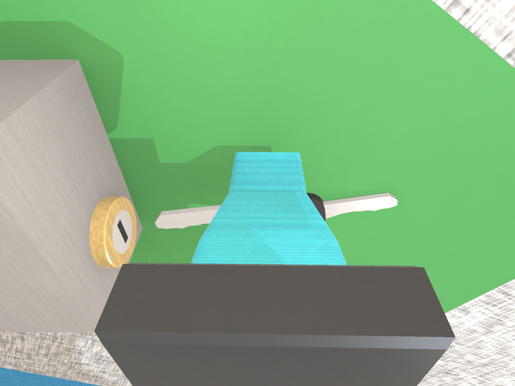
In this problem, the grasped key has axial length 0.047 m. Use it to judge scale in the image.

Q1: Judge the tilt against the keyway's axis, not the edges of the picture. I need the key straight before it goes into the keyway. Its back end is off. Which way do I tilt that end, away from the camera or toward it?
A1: Away from the camera.
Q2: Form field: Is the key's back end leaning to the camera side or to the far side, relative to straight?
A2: The back end leans 6° to the camera side.
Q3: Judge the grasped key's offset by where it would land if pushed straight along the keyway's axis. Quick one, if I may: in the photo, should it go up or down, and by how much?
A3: Down, 2.9 mm
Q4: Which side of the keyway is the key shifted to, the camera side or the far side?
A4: The far side, 2.3 mm.
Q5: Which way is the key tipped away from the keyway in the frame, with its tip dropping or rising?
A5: dropping
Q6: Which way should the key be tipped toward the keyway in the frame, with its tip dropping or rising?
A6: rising
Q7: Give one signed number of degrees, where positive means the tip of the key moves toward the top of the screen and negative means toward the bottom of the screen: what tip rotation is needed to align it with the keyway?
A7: 6
